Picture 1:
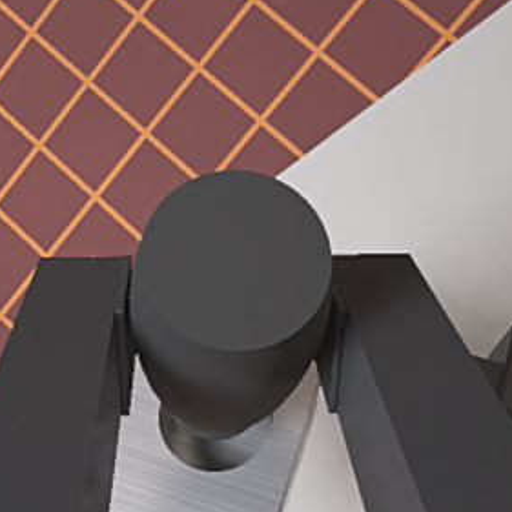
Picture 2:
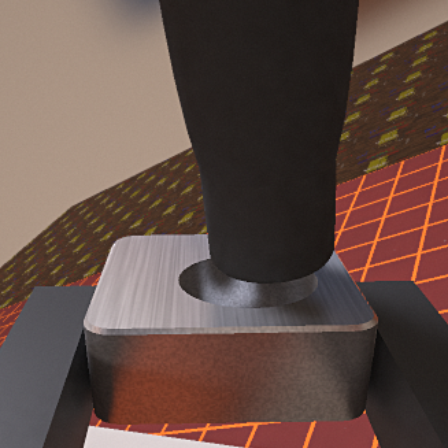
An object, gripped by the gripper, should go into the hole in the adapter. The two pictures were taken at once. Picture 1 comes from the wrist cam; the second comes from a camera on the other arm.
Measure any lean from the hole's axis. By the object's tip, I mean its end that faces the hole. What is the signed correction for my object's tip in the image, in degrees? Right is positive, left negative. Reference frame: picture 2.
-5°

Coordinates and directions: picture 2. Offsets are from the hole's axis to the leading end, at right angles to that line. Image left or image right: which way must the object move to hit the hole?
Image left

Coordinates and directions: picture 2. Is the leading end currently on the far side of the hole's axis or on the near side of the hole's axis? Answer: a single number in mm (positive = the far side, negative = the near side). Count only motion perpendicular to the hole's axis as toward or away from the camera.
1.5

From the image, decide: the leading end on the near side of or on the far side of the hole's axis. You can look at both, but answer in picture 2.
far side
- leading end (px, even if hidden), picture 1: (215, 389)
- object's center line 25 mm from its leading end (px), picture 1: (219, 366)

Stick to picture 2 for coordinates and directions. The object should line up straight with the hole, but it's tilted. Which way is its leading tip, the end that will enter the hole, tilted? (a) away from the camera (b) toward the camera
a

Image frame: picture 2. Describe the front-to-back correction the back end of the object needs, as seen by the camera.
Leaning away from the camera
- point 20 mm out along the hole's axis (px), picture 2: (250, 173)
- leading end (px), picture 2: (271, 252)
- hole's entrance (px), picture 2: (247, 278)
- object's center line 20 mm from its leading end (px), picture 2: (266, 148)
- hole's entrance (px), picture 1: (215, 414)
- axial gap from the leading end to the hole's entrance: 4.9 mm
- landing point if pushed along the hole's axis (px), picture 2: (270, 276)
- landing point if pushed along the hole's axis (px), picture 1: (217, 395)
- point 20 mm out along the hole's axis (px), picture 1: (207, 387)
